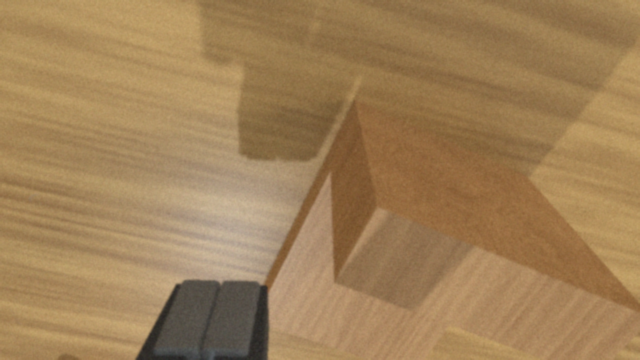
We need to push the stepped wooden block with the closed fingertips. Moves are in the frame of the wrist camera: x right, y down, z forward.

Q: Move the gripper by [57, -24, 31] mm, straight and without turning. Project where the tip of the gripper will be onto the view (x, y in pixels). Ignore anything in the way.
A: [434, 199]

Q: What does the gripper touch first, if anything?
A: The stepped wooden block

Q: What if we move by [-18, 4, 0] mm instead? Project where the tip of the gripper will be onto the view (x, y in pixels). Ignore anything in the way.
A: [145, 323]

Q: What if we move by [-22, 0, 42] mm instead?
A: [181, 272]

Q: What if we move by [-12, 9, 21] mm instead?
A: [194, 319]

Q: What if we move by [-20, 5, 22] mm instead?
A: [166, 305]

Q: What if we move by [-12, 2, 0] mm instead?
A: [174, 317]
